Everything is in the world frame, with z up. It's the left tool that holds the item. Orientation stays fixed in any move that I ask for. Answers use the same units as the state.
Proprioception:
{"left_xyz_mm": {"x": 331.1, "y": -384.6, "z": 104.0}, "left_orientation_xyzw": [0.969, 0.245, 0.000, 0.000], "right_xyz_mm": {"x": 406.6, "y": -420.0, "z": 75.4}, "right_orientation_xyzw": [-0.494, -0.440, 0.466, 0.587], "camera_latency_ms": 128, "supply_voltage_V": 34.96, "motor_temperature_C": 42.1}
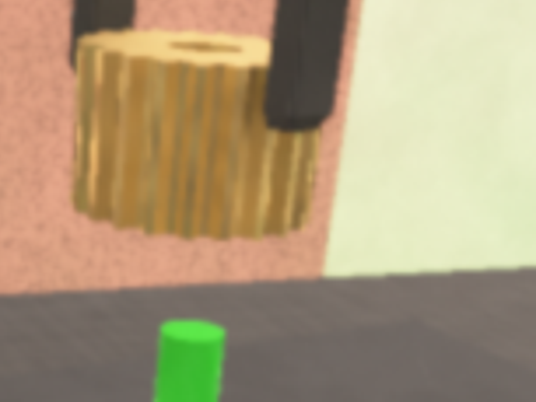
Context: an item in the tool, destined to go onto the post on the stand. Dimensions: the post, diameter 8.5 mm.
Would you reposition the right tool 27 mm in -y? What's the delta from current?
{"x": 0.0, "y": -27.0, "z": 0.0}
